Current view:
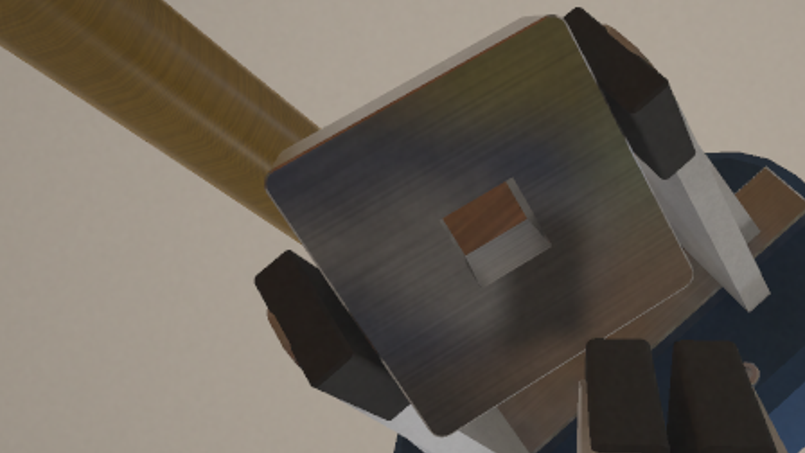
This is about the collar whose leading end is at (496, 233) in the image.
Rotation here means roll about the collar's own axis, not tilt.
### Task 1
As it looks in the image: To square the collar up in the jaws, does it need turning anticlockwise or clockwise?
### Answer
Anticlockwise
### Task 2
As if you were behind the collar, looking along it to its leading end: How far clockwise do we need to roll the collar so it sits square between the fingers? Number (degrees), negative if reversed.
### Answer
+10
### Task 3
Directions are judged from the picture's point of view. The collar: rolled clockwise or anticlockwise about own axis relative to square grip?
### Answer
Clockwise
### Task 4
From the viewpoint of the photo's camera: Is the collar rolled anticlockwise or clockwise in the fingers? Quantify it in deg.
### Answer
10 deg clockwise
